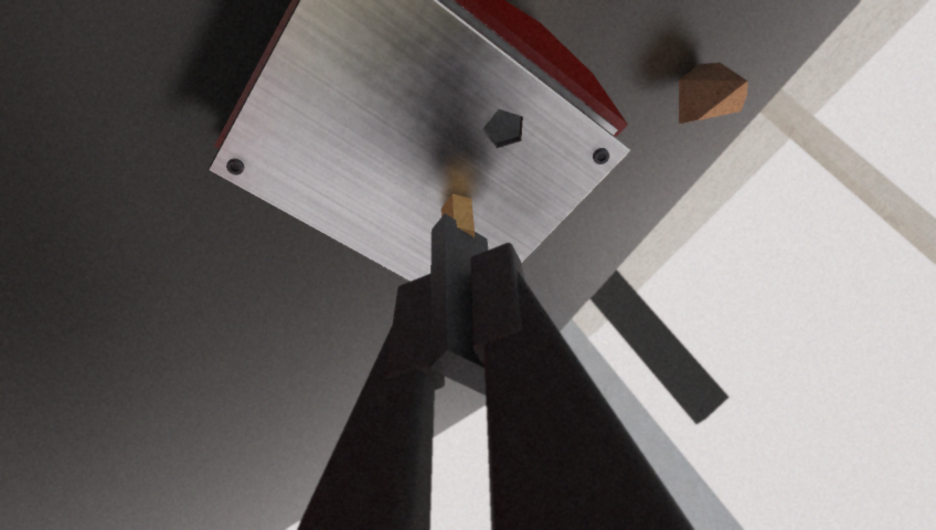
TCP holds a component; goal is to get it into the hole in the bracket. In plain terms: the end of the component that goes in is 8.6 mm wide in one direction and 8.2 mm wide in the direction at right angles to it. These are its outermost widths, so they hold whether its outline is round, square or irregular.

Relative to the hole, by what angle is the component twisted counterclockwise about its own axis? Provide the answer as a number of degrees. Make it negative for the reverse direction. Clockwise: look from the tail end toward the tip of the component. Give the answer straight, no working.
1
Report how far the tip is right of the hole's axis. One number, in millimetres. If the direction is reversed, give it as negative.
-14
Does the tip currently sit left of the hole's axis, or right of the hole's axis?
left
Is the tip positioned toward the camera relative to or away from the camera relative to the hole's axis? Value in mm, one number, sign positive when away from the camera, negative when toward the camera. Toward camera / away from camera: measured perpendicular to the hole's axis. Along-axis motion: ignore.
20
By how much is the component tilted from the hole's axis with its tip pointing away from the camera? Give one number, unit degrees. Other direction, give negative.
0
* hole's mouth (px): [504, 129]
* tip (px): [457, 206]
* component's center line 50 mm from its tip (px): [465, 333]
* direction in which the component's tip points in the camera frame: [-0.03, -0.58, 0.81]
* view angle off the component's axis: 30°
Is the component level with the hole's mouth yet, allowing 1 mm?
yes
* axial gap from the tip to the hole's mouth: 1 mm
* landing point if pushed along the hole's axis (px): [457, 205]
